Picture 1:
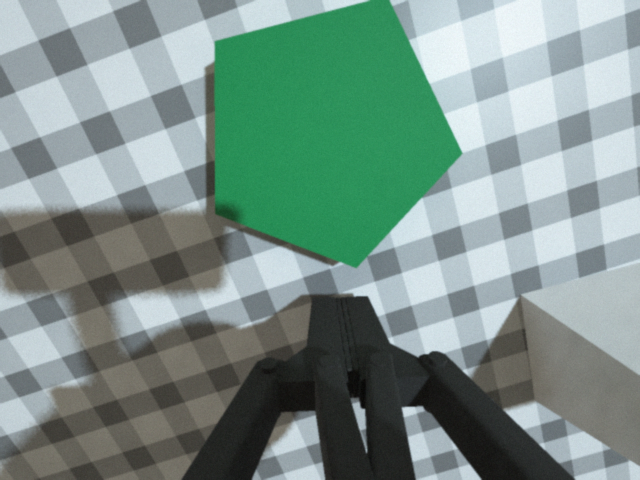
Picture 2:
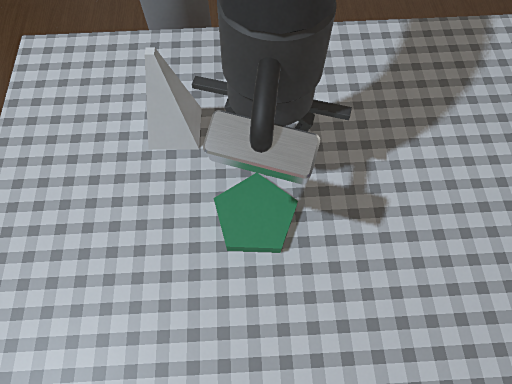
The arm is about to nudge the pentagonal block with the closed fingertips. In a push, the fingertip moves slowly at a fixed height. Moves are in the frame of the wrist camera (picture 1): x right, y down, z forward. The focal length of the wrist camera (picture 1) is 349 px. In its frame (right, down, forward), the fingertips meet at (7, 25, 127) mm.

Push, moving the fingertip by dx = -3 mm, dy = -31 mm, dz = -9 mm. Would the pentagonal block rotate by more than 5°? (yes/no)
no

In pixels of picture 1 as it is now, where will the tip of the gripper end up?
(334, 222)

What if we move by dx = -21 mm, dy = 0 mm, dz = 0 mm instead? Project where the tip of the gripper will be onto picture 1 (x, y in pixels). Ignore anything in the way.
(281, 308)

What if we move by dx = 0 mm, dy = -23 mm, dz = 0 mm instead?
(340, 244)
